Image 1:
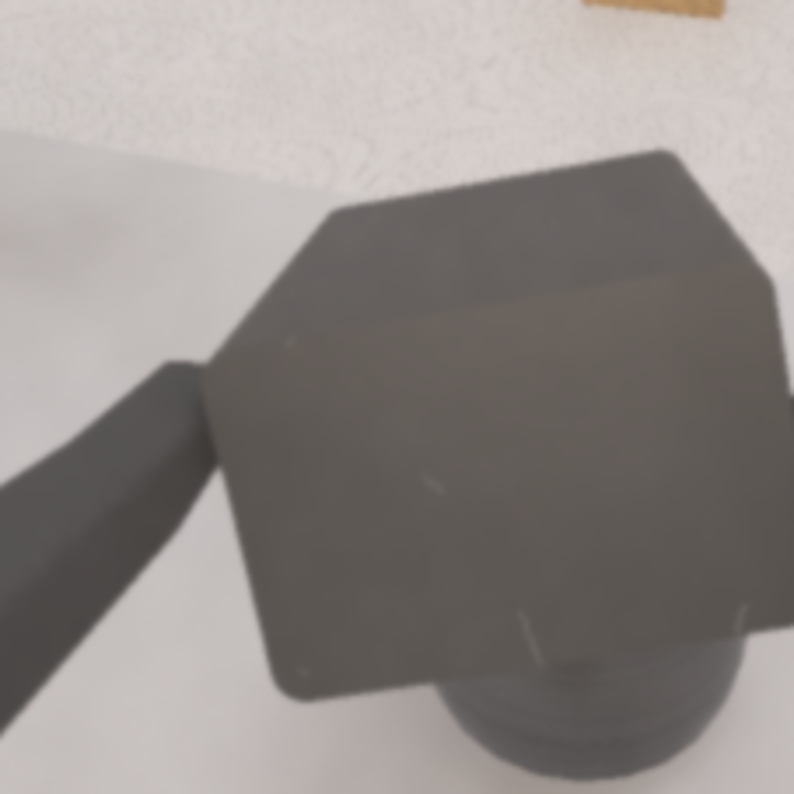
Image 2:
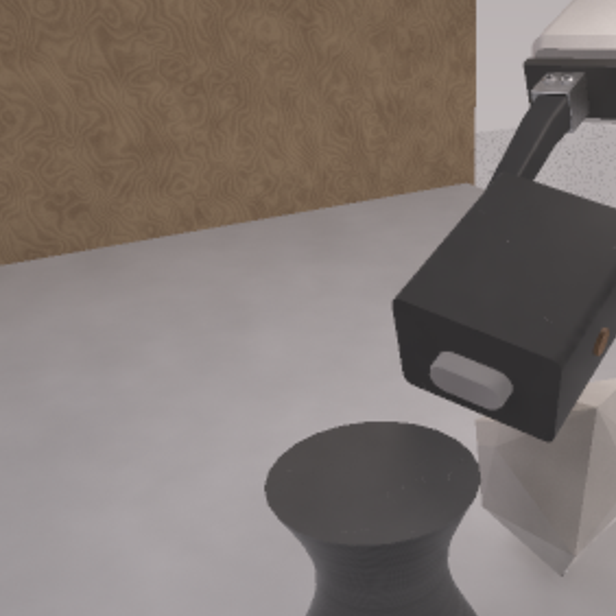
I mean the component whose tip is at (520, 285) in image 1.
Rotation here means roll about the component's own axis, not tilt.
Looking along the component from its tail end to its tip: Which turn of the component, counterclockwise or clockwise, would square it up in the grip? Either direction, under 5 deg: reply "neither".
clockwise

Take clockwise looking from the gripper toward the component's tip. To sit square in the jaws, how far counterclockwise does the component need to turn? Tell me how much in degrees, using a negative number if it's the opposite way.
-13

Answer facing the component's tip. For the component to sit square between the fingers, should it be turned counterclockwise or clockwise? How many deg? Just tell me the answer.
counterclockwise, 13 deg
